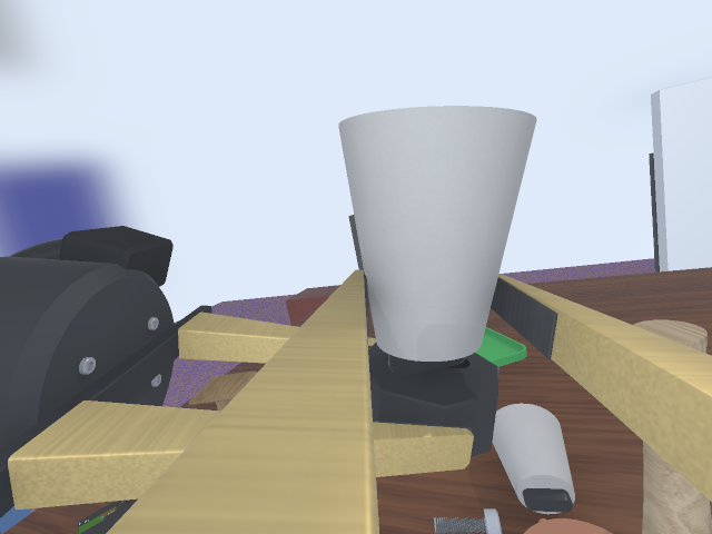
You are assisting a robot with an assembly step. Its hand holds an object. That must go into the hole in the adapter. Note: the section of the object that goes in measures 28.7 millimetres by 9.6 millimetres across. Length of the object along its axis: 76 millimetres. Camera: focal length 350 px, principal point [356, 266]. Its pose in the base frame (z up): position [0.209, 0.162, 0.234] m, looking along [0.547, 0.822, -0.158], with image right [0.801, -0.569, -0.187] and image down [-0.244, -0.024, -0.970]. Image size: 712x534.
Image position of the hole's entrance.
[428, 360]

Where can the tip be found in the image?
[427, 363]

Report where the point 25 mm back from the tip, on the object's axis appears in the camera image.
[429, 293]

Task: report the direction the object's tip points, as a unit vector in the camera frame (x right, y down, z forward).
[0.01, 0.98, 0.21]

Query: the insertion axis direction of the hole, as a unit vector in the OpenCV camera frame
[-0.03, 0.98, 0.21]

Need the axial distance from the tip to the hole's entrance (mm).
1.0

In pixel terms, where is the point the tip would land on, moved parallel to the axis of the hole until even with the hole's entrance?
[427, 366]

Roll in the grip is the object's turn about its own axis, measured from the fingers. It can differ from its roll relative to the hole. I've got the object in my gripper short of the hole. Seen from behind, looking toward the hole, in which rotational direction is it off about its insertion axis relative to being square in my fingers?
Counter-clockwise

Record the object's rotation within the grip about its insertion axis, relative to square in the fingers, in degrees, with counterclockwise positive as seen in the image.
+20°

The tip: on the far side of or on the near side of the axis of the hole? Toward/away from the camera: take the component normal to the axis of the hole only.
near side

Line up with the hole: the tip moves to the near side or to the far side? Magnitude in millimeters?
4.2 mm to the far side

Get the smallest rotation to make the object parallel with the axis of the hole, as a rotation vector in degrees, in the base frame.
[1, 2, 0]

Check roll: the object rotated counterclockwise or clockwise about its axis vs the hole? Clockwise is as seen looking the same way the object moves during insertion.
counterclockwise

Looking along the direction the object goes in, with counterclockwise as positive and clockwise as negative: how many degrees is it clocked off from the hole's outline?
20°

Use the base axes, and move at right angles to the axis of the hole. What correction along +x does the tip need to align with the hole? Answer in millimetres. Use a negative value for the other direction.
3.3

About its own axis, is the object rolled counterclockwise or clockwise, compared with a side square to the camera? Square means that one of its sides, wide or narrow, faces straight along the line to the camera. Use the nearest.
counterclockwise

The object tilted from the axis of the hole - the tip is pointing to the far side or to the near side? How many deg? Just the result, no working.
1° to the far side

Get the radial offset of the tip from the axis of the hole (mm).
4.2
